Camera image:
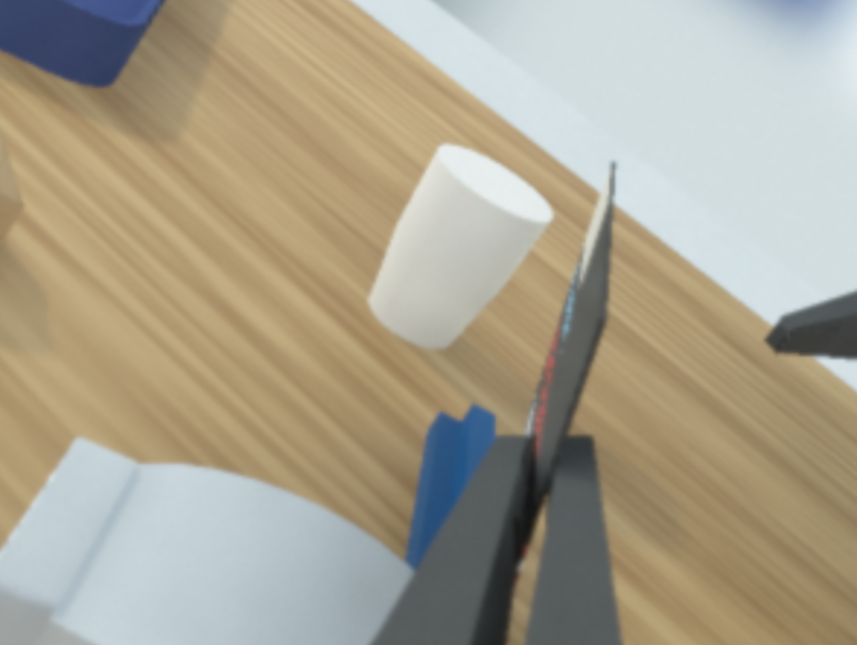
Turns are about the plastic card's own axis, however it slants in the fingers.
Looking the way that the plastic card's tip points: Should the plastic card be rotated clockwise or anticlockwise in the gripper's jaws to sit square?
anticlockwise
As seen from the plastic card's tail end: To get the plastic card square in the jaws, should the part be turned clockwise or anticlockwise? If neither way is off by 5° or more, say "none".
anticlockwise
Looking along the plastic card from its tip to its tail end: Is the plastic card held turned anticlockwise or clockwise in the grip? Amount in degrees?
anticlockwise, 18°
